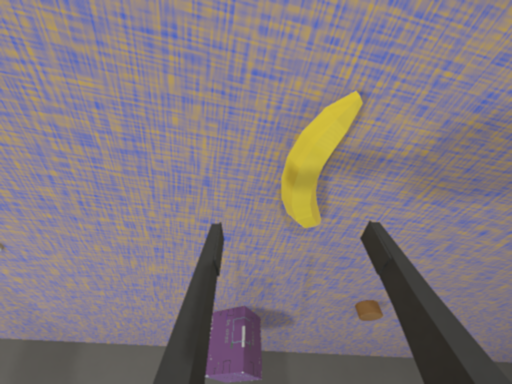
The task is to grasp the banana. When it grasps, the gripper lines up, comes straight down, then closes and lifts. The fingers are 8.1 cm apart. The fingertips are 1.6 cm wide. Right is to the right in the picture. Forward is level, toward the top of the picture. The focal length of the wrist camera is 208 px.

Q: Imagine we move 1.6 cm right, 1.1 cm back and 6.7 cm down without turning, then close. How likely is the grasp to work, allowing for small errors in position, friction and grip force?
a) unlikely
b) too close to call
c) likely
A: c

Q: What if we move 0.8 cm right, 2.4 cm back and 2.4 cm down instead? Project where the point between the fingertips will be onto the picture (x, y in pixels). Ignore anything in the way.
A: [295, 225]

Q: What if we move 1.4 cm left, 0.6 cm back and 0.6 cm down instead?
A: [268, 228]

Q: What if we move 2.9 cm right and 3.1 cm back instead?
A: [331, 259]

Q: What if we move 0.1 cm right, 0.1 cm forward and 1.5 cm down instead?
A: [291, 210]
